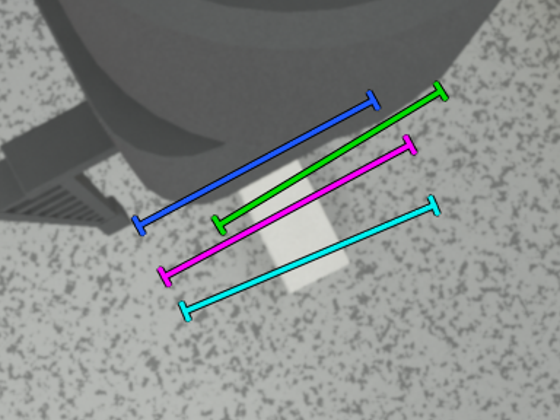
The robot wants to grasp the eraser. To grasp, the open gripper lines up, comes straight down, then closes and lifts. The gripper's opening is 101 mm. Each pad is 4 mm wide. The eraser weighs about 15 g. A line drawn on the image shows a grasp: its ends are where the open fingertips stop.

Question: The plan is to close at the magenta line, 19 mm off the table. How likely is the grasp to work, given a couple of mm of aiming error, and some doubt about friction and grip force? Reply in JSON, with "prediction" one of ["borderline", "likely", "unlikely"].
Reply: {"prediction": "unlikely"}
